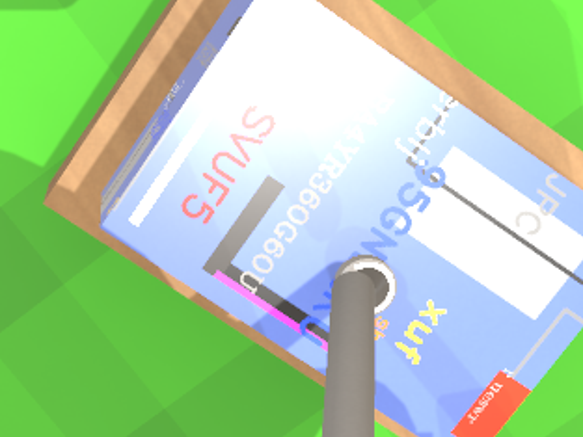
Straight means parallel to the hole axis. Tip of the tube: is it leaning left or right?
Right.
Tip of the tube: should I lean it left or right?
Left.
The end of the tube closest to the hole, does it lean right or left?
It leans right.
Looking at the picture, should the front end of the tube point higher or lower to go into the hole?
lower
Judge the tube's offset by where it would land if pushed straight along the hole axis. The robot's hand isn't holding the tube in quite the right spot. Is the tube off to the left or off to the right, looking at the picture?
It's off to the left.
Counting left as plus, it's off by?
2.7 mm
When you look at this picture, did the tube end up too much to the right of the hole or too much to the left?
left
